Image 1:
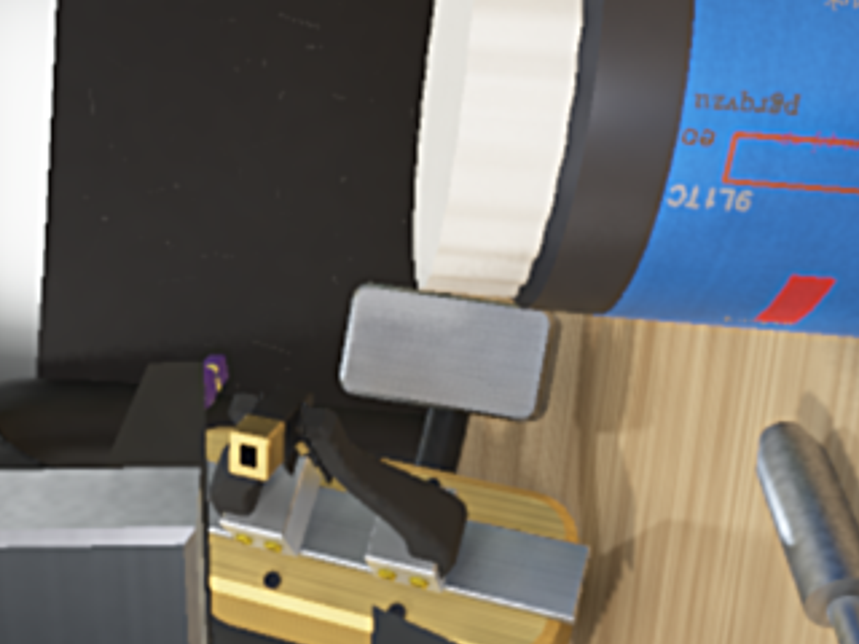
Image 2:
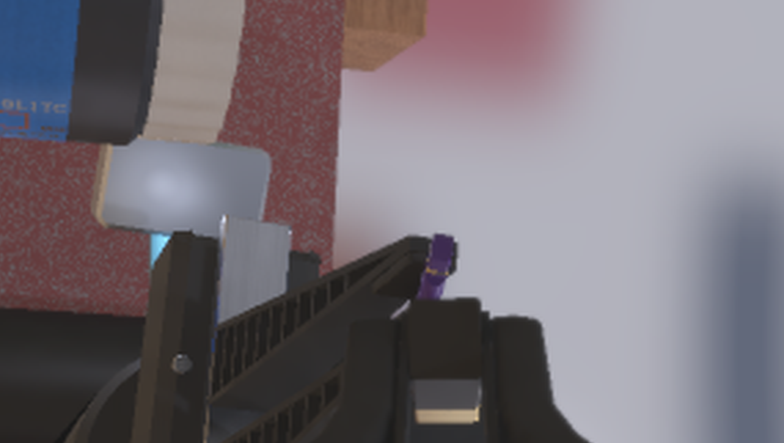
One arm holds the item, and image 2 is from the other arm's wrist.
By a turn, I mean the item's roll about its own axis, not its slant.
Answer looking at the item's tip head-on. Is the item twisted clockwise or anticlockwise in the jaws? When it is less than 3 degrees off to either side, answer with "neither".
clockwise

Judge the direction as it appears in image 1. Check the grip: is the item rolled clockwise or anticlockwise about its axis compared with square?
anticlockwise
